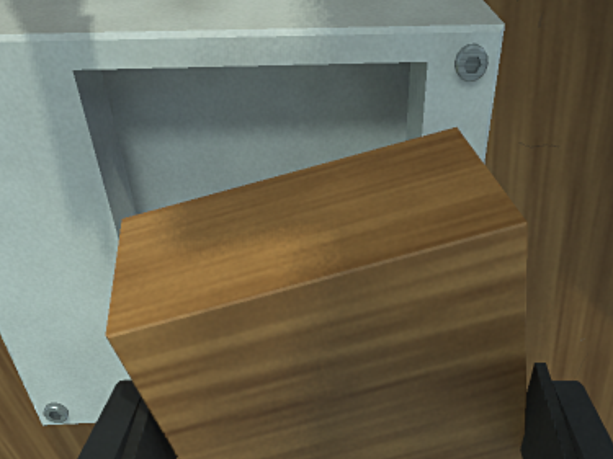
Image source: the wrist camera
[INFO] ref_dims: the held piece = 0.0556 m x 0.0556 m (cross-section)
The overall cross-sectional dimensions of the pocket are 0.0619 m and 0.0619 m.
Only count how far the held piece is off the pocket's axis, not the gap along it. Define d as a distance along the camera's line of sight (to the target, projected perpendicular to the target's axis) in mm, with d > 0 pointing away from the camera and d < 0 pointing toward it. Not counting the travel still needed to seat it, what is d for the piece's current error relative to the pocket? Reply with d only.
5.0
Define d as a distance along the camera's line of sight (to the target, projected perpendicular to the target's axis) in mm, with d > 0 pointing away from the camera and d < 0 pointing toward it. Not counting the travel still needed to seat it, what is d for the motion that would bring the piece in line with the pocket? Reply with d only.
-5.0
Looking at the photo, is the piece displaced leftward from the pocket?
No
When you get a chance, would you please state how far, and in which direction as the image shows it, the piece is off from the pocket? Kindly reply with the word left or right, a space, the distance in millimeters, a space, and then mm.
right 10.8 mm
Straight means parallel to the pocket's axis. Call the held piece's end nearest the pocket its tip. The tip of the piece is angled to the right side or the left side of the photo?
It is angled to the left side.
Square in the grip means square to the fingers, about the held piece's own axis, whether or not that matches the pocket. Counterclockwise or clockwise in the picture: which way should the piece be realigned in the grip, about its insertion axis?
clockwise
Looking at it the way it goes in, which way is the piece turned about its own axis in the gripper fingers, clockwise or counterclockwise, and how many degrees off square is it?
11° counterclockwise
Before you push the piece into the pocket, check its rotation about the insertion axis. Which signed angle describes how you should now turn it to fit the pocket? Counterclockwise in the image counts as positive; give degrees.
-11°
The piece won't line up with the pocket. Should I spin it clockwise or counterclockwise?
Spin it 11° clockwise.
